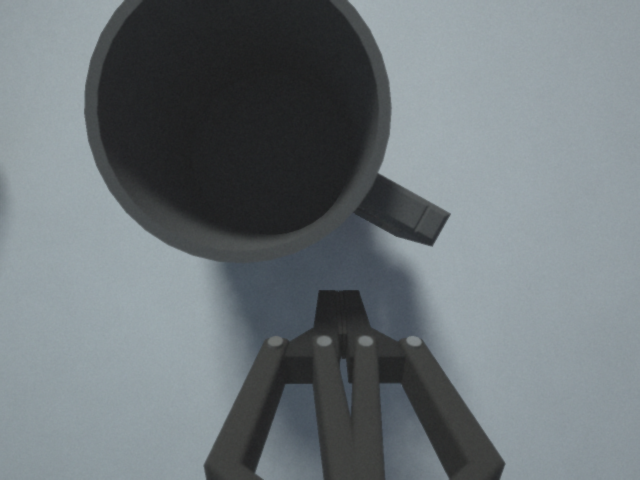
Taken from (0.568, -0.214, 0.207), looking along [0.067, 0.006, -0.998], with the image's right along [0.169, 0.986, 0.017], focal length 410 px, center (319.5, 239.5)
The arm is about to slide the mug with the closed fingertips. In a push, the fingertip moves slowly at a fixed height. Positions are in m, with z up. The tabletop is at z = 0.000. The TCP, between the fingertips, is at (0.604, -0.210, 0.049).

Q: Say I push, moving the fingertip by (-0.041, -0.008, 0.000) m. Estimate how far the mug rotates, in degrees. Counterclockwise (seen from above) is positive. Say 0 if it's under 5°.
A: 0

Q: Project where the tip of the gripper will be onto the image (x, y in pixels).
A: (299, 202)

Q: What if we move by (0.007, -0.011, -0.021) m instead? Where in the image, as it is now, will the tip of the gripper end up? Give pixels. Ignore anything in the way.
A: (312, 312)

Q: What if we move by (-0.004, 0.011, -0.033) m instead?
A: (355, 275)
